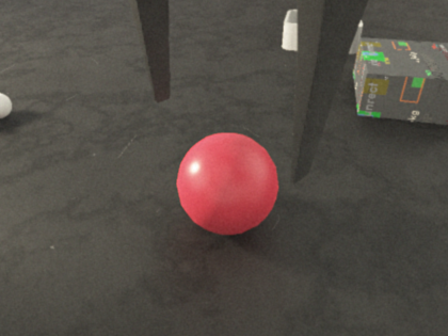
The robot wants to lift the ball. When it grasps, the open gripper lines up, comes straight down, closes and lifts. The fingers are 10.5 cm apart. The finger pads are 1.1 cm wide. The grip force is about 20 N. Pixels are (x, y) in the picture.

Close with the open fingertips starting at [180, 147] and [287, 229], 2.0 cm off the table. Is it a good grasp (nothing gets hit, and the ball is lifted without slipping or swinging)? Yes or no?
Yes
